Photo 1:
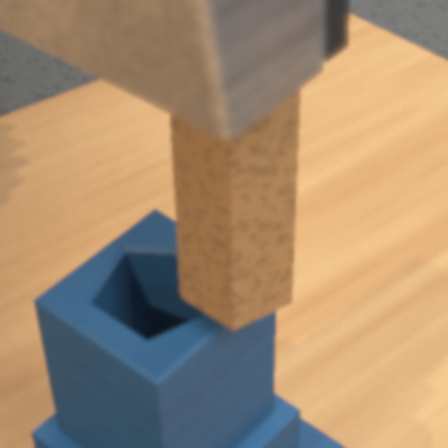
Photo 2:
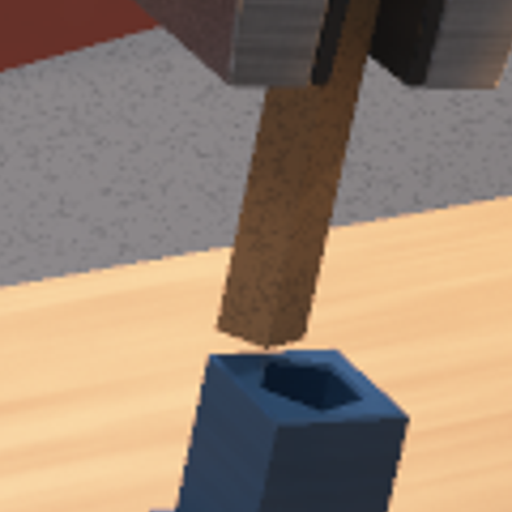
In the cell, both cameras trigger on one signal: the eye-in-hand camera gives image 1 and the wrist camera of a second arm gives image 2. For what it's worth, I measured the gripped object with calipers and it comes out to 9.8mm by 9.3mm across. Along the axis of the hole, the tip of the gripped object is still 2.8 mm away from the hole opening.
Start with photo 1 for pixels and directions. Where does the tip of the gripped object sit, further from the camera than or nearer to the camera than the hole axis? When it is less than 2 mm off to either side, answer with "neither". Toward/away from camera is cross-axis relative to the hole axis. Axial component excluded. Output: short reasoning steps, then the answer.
Photo 1: leading end at [237, 286], hole at [156, 287]
Photo 2: leading end at [257, 328], hole at [308, 382]
Let g be the gap along the axis, d the offset away from photo 1's camera, and s the offset to the right in photo 1
s ≈ 7.3 mm
In photo 1 it looks -0.5 mm out along the axis: 0.69 g + 0.72 d - 0.04 s = -0.5
In photo 2 it looks 4.4 mm out along the axis: 0.91 g - 0.4 d + 0.08 s = 4.4
Solving: g = 2.9 mm, d = -3.0 mm
Answer: nearer
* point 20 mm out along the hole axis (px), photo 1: [141, 112]
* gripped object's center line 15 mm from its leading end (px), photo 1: [236, 155]
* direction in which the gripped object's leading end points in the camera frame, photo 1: [0.00, 0.70, 0.72]
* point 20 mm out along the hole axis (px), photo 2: [348, 208]
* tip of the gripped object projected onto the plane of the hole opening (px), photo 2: [252, 351]
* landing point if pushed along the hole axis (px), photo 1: [237, 308]

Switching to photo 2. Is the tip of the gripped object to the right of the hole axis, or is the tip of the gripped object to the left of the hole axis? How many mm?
left, 6.5 mm
